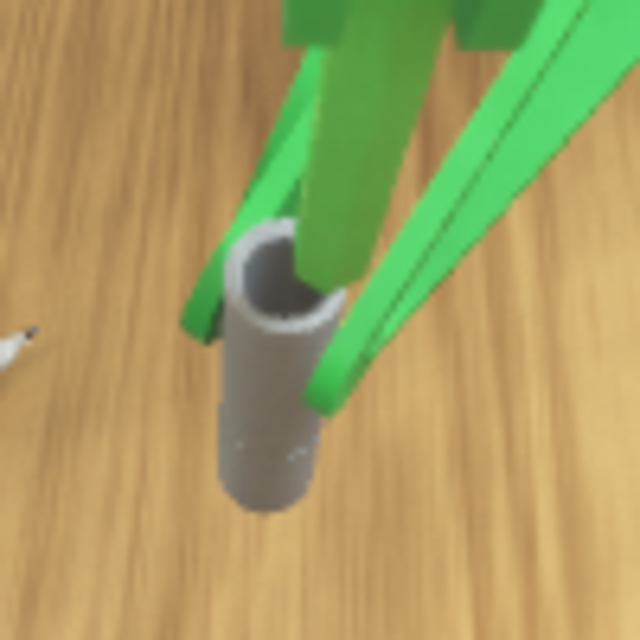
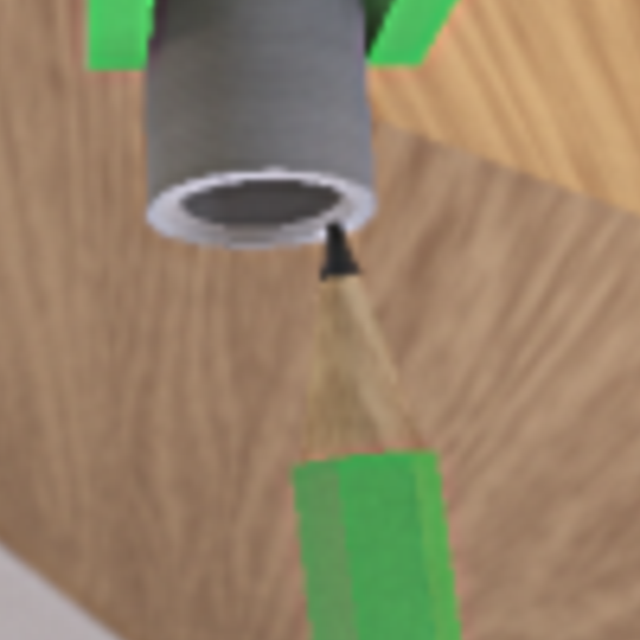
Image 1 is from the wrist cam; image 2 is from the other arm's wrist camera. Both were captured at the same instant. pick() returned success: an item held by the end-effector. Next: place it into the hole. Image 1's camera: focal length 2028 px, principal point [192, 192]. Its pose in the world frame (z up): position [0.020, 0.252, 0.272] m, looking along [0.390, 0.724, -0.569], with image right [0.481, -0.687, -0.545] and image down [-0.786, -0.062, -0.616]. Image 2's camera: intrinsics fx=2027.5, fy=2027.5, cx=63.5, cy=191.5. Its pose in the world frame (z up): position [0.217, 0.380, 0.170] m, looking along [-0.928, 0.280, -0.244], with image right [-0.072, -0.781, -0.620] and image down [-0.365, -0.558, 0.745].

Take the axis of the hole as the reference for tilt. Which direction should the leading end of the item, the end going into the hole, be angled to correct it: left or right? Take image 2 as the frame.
right
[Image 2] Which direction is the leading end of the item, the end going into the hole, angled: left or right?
left
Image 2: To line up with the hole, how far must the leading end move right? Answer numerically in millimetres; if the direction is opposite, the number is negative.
-4
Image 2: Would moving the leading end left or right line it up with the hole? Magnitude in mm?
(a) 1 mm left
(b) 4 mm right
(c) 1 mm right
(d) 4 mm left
d
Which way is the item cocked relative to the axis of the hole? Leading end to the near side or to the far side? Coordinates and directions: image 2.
Near side
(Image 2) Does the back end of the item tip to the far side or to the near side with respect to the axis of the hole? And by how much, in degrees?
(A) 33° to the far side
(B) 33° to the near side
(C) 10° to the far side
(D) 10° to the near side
C
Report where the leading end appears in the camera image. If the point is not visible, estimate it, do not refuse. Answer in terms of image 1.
[323, 284]
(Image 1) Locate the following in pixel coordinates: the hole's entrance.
[285, 275]
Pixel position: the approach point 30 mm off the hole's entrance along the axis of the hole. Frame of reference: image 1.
[299, 152]
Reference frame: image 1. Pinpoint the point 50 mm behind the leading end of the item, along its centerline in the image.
[352, 159]
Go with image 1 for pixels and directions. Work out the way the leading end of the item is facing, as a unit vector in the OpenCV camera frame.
[0.01, 0.26, 0.97]
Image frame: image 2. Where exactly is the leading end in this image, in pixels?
[334, 222]
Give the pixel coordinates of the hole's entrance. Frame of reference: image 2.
[261, 211]
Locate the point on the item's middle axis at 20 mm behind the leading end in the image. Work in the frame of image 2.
[377, 566]
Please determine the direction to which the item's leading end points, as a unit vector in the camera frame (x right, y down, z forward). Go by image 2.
[-0.10, -0.98, 0.20]
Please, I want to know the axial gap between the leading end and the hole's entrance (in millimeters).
1 mm
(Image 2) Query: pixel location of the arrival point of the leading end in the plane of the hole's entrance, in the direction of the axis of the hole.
[333, 206]
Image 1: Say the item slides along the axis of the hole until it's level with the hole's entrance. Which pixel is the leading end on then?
[322, 288]
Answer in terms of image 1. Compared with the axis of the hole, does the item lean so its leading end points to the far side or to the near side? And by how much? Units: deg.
Far side, 10°
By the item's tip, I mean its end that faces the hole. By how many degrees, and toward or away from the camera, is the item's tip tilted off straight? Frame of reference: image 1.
10 degrees, away from the camera.
